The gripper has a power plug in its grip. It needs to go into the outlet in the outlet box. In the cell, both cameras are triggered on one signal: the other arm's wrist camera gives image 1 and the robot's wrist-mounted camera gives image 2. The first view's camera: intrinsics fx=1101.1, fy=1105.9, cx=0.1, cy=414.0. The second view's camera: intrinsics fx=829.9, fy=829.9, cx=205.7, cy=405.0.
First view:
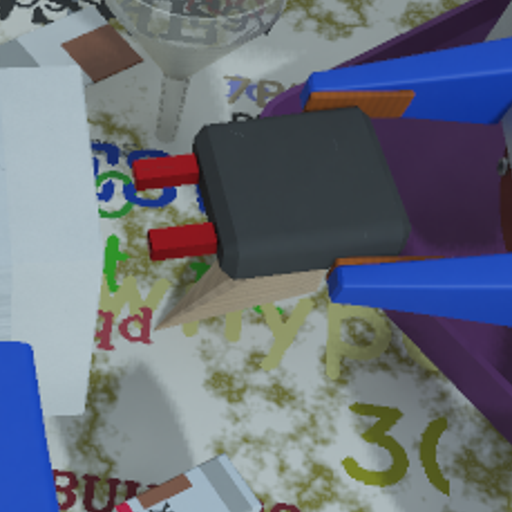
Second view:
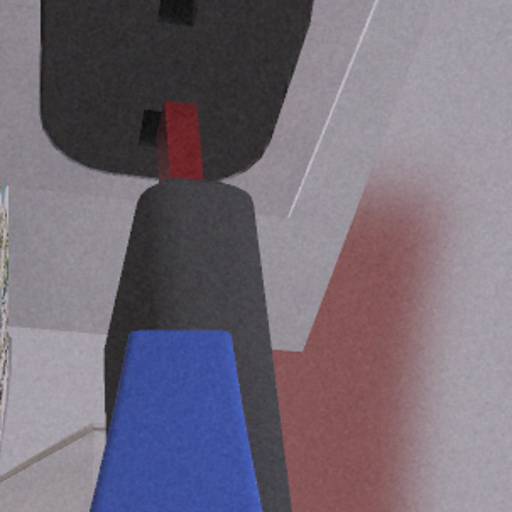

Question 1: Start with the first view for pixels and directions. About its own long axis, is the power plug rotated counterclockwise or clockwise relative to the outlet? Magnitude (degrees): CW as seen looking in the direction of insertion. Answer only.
2° clockwise
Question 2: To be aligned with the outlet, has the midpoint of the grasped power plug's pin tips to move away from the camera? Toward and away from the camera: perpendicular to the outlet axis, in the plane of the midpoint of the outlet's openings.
No
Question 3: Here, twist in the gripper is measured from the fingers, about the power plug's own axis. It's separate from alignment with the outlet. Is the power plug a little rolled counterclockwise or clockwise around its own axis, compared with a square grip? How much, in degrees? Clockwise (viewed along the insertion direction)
12° clockwise
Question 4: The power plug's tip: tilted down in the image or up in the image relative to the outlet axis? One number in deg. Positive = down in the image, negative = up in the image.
5
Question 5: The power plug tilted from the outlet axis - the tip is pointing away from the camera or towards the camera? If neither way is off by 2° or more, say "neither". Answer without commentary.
neither
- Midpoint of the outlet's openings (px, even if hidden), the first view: [84, 232]
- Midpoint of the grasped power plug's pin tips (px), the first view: [140, 210]
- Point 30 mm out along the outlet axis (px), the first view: [211, 227]
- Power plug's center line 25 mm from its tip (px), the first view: [245, 197]
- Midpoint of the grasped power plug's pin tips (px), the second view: [160, 176]
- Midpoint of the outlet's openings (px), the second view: [167, 70]
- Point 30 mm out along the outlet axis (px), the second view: [166, 239]
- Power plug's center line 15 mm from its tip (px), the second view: [167, 266]
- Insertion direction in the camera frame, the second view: [-0.02, -0.88, 0.47]
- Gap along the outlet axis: 13.9 mm
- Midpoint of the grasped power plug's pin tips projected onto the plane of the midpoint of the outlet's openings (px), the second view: [161, 104]
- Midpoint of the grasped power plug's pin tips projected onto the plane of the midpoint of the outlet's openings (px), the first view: [82, 212]
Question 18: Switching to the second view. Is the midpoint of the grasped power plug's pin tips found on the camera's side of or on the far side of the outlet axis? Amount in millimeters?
6.0 mm to the far side
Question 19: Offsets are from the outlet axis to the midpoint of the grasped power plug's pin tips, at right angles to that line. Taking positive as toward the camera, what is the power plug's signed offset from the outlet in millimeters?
-6.0 mm
